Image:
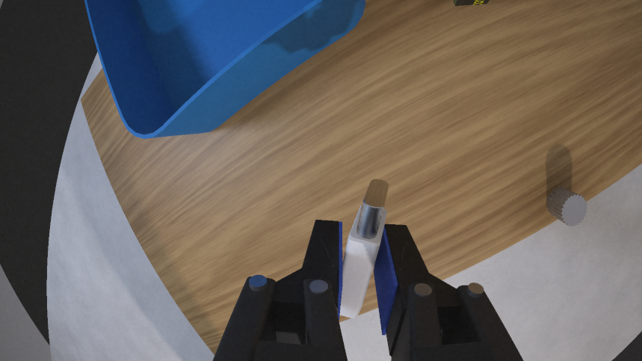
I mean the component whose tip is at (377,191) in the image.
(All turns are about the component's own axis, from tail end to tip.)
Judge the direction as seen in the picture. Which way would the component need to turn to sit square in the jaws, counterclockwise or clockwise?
Counterclockwise
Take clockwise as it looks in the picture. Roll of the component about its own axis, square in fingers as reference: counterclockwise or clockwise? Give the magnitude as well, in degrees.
Clockwise, 13.2°
